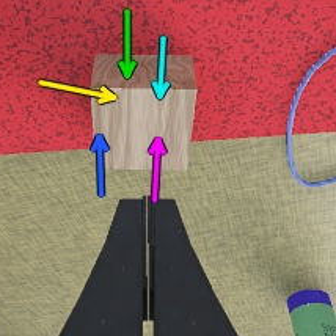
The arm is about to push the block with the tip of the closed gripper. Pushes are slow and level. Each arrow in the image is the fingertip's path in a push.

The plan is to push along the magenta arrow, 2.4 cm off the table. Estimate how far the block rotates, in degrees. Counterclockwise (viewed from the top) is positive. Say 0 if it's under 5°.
7
